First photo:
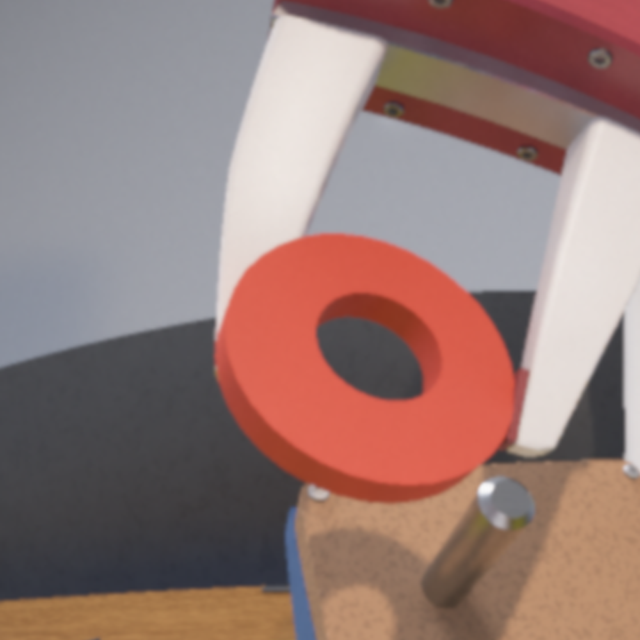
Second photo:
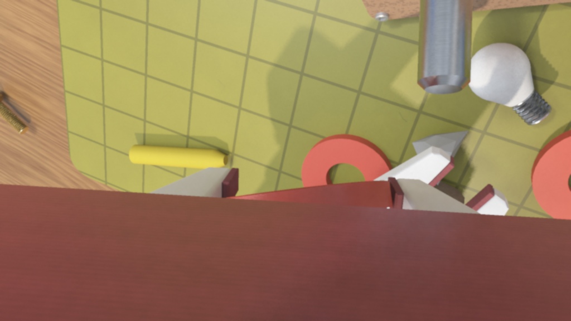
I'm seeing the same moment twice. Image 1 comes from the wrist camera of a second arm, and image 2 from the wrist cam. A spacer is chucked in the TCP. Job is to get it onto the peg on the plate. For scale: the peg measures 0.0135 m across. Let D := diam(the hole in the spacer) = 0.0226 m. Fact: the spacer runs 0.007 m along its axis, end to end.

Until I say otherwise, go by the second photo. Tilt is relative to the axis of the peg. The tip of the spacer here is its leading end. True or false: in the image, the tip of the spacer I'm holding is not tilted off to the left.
False

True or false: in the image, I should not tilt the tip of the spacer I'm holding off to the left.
True

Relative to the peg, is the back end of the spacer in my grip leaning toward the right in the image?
Yes

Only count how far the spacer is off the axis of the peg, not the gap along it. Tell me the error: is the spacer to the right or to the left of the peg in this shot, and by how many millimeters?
To the left, 39 millimeters

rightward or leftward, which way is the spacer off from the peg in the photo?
leftward

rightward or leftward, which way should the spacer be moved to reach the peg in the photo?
rightward
